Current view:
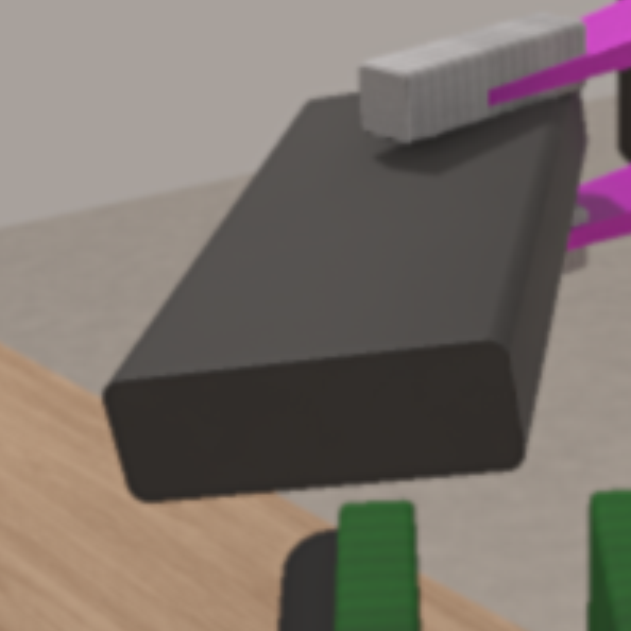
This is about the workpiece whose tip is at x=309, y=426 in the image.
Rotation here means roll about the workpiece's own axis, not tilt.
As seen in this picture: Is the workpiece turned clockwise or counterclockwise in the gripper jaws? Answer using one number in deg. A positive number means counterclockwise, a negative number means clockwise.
7
